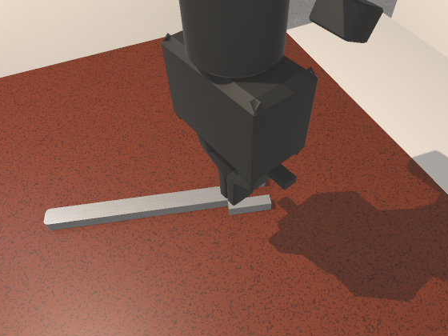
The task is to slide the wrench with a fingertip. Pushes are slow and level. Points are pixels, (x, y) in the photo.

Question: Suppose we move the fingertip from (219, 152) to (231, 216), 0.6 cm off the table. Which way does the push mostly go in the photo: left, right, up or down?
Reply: down

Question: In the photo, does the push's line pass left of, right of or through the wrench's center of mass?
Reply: Right of it

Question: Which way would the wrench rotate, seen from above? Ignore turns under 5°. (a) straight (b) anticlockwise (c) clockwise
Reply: c
